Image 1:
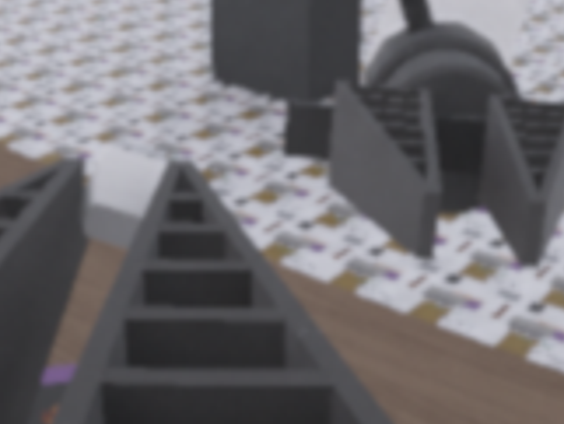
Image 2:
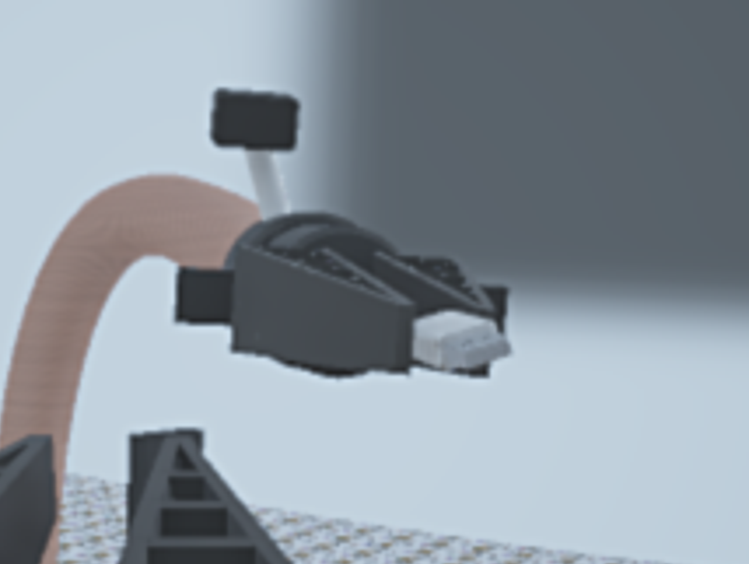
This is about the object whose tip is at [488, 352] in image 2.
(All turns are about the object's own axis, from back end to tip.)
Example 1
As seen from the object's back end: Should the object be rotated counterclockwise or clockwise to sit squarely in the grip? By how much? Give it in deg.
counterclockwise, 19 degrees
